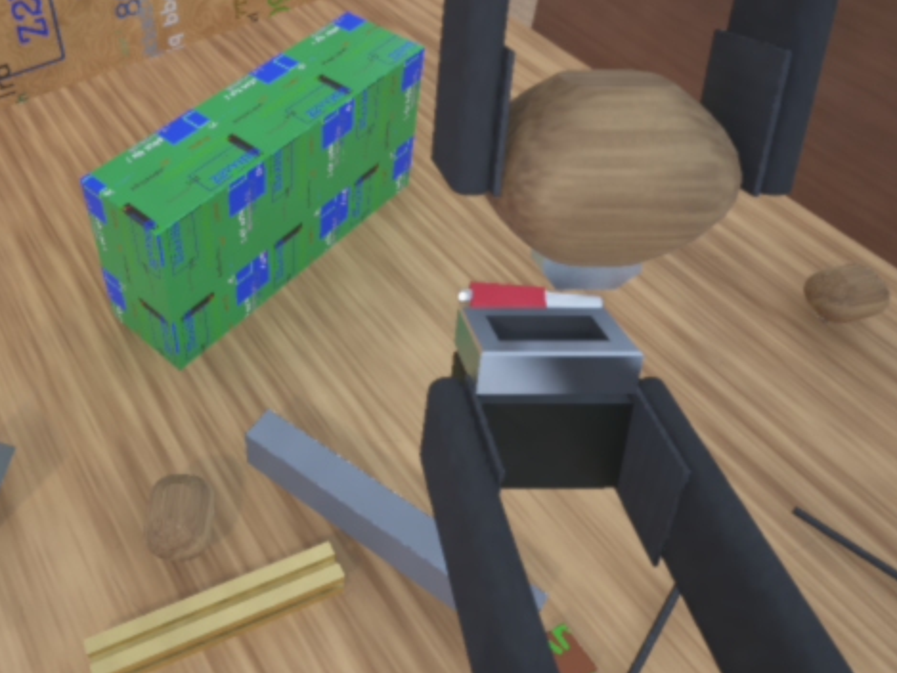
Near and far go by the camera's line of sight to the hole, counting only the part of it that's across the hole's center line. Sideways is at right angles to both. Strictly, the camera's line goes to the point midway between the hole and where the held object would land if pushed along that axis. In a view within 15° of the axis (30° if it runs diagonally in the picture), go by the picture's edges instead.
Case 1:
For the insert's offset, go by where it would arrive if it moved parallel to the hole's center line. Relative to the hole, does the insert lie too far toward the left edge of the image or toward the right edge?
It lies too far toward the right edge.
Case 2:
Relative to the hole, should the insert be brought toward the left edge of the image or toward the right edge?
It should be brought toward the left edge.
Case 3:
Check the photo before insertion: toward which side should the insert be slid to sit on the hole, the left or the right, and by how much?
The left, 4 mm
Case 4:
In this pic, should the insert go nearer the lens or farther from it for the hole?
Nearer
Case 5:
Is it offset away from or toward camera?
Away
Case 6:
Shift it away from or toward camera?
Toward
